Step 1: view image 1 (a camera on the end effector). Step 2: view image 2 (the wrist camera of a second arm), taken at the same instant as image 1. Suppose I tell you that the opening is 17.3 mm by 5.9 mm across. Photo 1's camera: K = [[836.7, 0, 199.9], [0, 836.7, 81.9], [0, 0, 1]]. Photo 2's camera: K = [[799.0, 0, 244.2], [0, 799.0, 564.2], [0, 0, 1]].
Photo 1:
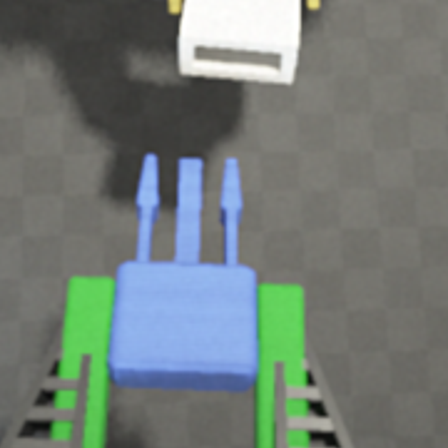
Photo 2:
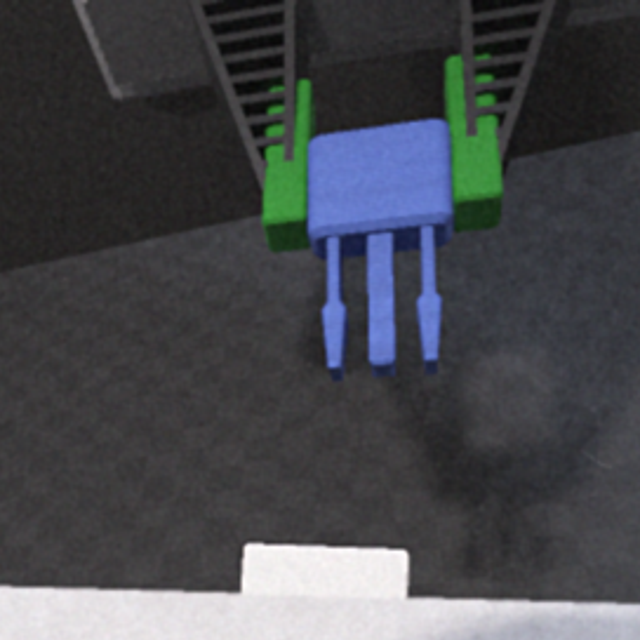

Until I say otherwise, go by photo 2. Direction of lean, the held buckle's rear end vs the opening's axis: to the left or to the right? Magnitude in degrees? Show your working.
Tip at (383, 370)
30 mm back along its center line: (379, 184)
If it were straight, that would be at (393, 175)
The difference has a component of 13.1 px to the left
At about 6.76 px/mm, that's 13.1 / 6.76 = 1.9 mm
Its rear end leans asin(1.9 / 30) = 4° that way, so its tip points to the right
Answer: 4° left

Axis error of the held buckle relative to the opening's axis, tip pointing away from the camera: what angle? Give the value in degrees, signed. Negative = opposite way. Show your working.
Tip at (383, 370)
30 mm back along its center line: (379, 184)
If it were straight, that would be at (393, 175)
The difference has a component of 7.6 px further from the camera
At about 3.94 px/mm, that's 7.6 / 3.94 = 1.9 mm
Its rear end leans asin(1.9 / 30) = 4° that way, so its tip points nearer to the camera
Answer: -4

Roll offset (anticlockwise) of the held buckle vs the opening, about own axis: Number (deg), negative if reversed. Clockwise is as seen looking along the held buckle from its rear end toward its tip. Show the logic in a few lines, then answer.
Across its tip, its midline runs from (330, 374) to (437, 366)
Matched to the opening, that would run from (330, 374) to (437, 366)
So it's rolled about 0°
Answer: 0

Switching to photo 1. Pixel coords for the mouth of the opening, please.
(237, 59)

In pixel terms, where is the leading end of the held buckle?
(190, 167)

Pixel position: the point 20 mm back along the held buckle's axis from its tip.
(186, 271)

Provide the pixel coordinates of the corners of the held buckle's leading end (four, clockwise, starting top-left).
(145, 155), (236, 159), (234, 178), (146, 175)

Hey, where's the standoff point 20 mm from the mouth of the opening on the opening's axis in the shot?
(230, 136)

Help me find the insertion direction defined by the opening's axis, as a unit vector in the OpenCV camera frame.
[0.09, -0.70, 0.71]

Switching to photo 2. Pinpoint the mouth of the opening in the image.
(328, 552)

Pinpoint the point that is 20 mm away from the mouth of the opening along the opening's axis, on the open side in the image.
(336, 415)

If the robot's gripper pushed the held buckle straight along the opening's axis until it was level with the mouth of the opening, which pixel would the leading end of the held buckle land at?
(373, 555)

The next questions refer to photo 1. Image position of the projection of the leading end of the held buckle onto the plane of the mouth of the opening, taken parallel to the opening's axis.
(204, 60)

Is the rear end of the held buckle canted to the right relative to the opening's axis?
Yes

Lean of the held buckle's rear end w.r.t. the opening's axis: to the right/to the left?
Right

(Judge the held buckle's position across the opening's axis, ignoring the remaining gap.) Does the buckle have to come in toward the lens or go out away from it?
in

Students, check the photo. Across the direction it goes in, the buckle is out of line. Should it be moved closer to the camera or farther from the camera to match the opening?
Closer
